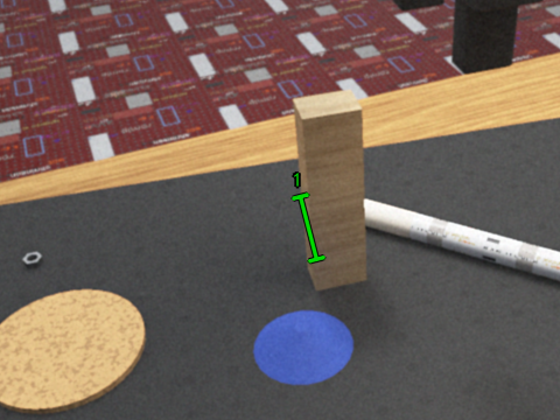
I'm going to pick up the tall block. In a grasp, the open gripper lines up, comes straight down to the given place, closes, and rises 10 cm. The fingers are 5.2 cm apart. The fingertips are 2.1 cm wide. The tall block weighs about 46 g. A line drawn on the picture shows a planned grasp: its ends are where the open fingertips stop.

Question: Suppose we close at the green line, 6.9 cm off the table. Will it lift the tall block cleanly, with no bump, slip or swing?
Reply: No
